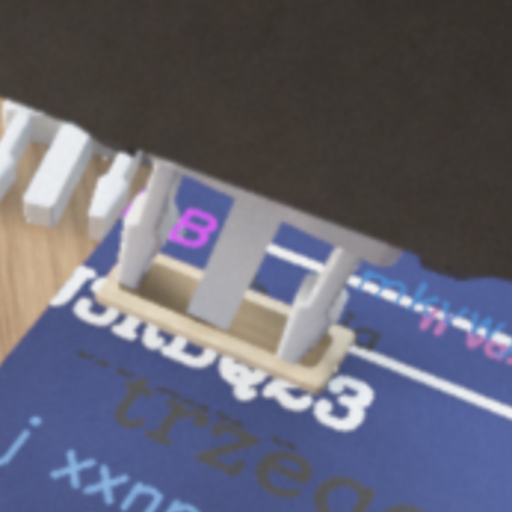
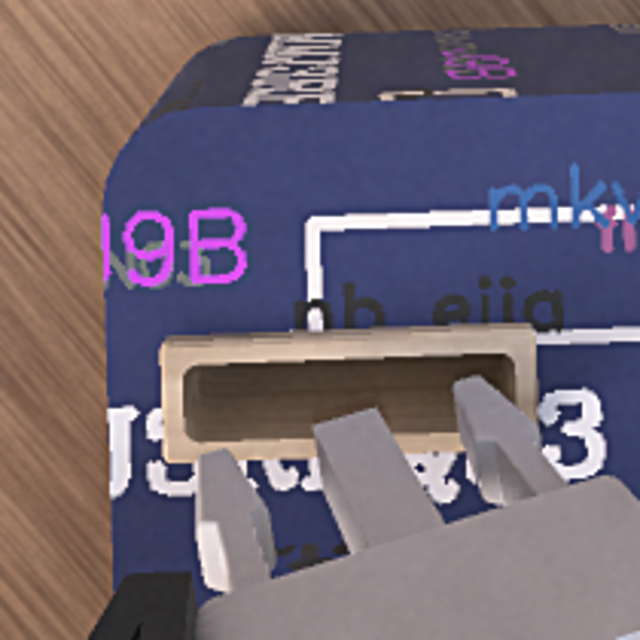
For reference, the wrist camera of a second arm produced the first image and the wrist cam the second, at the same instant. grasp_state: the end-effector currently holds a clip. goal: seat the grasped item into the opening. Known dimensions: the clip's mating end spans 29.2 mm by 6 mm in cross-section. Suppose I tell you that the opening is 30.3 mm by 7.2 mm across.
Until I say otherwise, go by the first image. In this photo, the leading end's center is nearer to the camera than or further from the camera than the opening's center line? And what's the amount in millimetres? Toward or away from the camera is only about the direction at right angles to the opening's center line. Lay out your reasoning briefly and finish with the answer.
The first image: leading end at (213, 306), opening at (223, 311)
The second image: leading end at (348, 446), opening at (350, 397)
Let g be the gap along the axis, d the offset away from the first image's camera, and s the offset to the right in the first image
s ≈ -1.3 mm
In the first image it looks 0.4 mm out along the axis: 0.69 g + 0.73 d = 0.4
In the second image it looks 4.0 mm out along the axis: 0.39 g - 0.82 d - 0.42 s = 4.0
Solving: g = 3.4 mm, d = -2.6 mm
Final answer: nearer, 2.6 mm
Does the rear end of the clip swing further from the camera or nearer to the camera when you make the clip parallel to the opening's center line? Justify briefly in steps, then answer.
If it were straight, the clip would be seen about 44° from end-on
It's seen about 39° from end-on
Its rear end leans 44 - 39 = 5° nearer to the camera, so its leading end points further from the camera
Final answer: further
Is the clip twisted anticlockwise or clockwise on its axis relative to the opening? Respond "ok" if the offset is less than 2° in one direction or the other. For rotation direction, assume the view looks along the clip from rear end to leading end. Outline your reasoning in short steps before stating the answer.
Across its leading end, its midline runs from (124, 264) to (303, 349)
Matched to the opening, that would run from (130, 255) to (298, 359)
So it's rolled about 8° anticlockwise
Final answer: anticlockwise
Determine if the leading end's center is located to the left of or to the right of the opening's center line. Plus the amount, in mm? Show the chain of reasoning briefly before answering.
Leading end at (213, 306), opening at (223, 311)
Gap along the axis ≈ 3.4 mm
Pushed straight in, it lands at (212, 324)
Its miss has a component of 10.0 px to the left
Scale that way ≈ 7.42 px/mm
Offset = 10.0 / 7.42 = 1.3 mm
Final answer: left, 1.3 mm
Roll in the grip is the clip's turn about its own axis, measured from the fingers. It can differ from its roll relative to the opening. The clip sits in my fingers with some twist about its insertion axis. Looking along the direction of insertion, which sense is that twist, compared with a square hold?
Counterclockwise
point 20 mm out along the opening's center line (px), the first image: (235, 196)
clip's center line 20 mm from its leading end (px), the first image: (260, 206)
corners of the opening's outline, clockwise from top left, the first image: (139, 255), (337, 335), (314, 371), (114, 287)
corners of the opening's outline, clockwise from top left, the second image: (182, 365), (515, 352), (517, 429), (184, 443)
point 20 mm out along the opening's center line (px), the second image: (346, 507)
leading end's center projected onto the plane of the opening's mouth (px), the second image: (349, 429)
